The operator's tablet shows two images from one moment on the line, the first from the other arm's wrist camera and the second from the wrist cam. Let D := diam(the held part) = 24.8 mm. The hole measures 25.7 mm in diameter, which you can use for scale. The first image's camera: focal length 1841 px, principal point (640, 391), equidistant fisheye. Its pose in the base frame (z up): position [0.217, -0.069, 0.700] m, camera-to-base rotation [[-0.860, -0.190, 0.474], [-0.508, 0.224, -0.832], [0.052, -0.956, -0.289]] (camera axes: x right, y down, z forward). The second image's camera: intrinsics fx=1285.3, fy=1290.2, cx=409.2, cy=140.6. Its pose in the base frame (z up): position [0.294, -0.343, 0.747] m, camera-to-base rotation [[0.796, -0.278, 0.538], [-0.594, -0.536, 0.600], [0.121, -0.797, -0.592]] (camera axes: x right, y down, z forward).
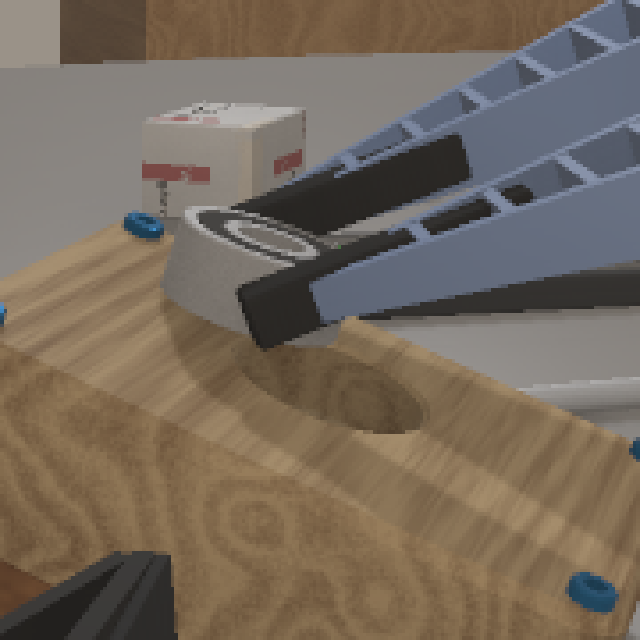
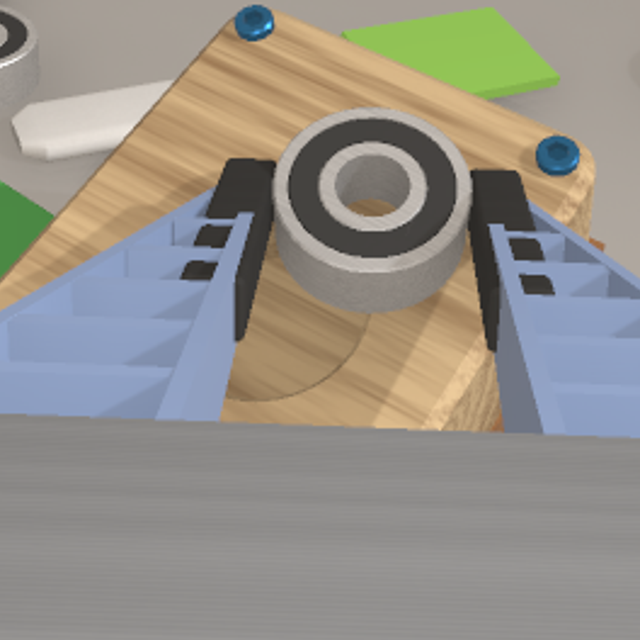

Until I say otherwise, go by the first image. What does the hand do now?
Swing the held part's rear end 6° towards the camera, pivoting on its leading end. Move the held part 13.4 mm right and 9.5 mm towards the camera. Then slide it straight in.
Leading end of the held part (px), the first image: (248, 309)
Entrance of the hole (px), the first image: (331, 380)
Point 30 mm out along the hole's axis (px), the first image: (412, 168)
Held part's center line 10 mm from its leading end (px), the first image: (271, 239)
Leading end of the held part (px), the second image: (370, 229)
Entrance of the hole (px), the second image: (266, 303)
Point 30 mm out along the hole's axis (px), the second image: (225, 166)
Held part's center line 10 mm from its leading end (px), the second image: (372, 185)
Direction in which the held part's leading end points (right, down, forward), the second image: [-0.05, 0.59, 0.81]
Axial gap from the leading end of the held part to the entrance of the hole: 1.7 mm
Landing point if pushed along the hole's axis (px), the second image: (371, 236)
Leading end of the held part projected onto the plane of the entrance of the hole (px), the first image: (244, 321)
